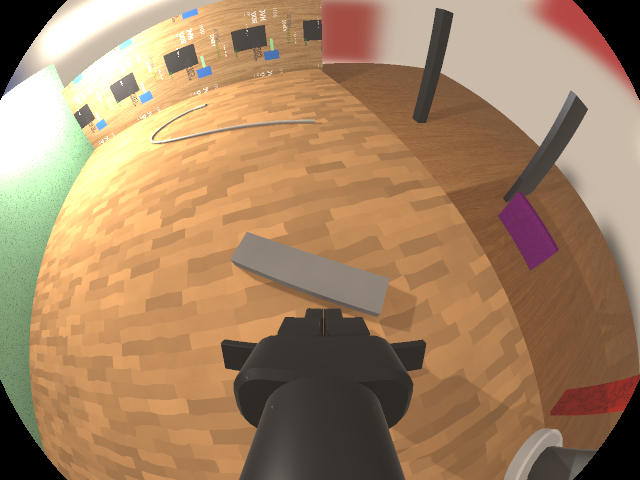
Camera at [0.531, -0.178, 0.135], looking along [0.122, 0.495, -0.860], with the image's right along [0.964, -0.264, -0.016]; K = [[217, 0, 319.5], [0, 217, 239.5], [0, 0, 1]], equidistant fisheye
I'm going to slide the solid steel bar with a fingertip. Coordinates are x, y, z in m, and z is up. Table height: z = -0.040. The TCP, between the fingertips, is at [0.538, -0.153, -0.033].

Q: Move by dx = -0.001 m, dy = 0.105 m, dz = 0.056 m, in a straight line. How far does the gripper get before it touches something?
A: All the way

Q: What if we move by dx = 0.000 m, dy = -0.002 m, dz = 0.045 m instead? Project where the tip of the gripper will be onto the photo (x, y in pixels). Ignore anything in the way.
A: [324, 314]

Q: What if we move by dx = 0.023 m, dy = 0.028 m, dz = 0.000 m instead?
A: [342, 282]

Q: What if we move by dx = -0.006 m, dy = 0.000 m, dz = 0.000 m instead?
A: [315, 325]
